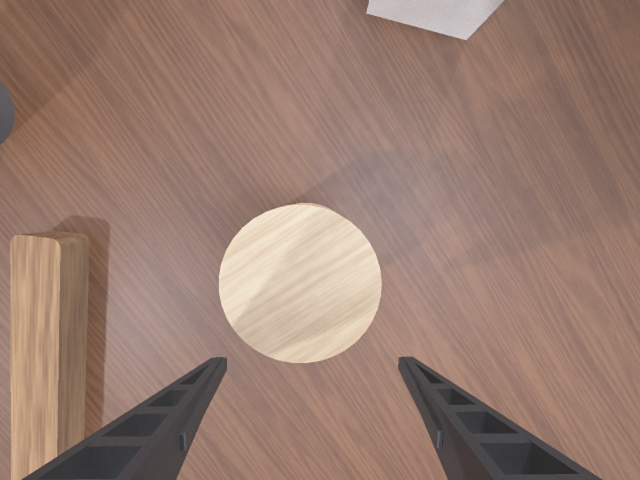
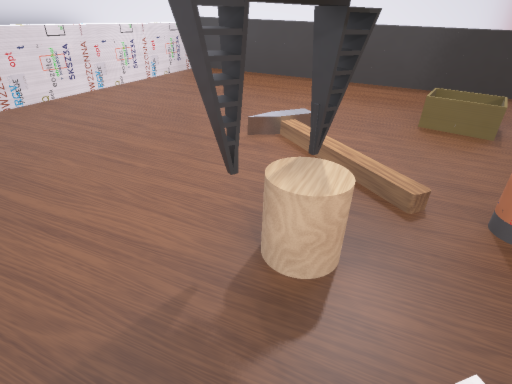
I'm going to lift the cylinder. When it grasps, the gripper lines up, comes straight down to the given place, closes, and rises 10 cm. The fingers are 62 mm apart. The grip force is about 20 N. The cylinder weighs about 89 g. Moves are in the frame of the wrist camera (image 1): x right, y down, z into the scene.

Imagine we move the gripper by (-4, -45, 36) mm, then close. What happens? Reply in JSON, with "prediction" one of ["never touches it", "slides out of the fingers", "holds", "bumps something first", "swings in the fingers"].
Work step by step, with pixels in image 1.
Open fingertips: (242, 239) and (372, 240)
Their height above the table: 17 mm
Way in: clear.
The fingers overlap it by 44 mm from their tips.
Width at the pads: 52 mm
Once gripped, the pads press on it about 15° from head-on.
Weight: about 89 g
Center of mass: (303, 267), 11 mm horizontally from the middle of where it's gripped
The pads can hold that.
Answer: {"prediction": "holds"}

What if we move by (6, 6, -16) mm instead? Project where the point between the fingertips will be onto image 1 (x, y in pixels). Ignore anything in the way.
(330, 402)

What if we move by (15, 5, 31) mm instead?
(346, 348)

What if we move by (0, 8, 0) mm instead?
(313, 385)

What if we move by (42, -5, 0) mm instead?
(429, 348)
